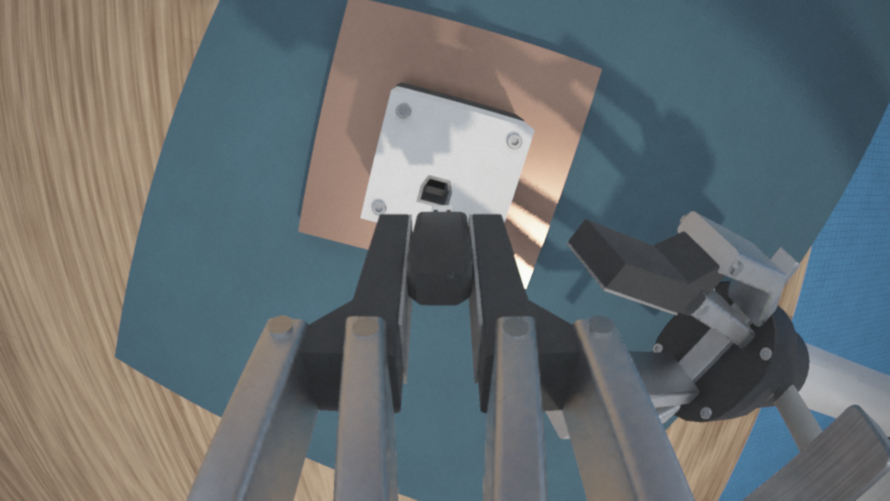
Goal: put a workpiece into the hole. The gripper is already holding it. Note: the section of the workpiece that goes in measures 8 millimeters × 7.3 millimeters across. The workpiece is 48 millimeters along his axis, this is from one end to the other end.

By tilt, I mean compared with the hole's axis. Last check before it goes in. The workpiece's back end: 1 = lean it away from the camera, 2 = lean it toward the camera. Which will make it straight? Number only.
1
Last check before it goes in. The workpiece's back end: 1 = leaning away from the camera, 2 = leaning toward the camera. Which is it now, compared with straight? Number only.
2
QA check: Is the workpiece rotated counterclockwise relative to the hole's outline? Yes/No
Yes
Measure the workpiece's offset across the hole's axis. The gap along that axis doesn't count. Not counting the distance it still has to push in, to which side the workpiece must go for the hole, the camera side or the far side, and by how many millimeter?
To the camera side, 0.6 mm.
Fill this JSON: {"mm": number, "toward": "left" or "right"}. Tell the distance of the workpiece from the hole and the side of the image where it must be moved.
{"mm": 2.2, "toward": "left"}
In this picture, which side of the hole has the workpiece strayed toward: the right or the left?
It has strayed toward the right.
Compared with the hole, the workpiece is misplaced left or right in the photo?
Right
